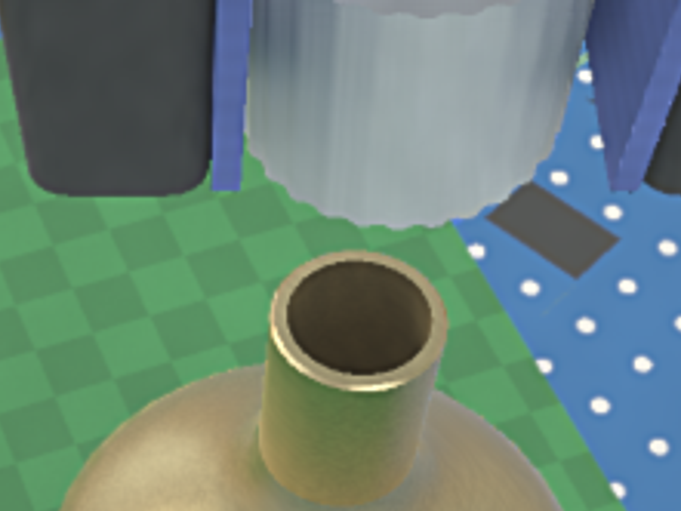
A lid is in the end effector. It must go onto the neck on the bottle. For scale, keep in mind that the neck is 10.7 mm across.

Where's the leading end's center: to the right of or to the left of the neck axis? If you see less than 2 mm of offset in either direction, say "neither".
neither
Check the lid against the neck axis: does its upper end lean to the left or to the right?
left
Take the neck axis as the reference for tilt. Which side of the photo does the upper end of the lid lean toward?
The left.
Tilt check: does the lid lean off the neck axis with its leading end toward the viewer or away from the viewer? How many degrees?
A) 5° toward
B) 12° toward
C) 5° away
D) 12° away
C
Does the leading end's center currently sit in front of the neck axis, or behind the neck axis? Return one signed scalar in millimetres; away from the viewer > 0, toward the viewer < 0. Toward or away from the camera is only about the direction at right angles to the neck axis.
0
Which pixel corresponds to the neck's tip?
(359, 316)
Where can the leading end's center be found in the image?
(398, 96)
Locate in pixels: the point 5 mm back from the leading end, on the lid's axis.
(408, 16)
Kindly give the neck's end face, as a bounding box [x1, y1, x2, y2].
[270, 248, 448, 388]
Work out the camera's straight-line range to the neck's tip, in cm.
9.4 cm
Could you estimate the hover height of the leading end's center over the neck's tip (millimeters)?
16 mm
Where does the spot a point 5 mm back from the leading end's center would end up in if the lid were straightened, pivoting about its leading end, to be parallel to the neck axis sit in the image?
(413, 10)
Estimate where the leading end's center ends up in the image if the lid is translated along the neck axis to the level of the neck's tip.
(359, 319)
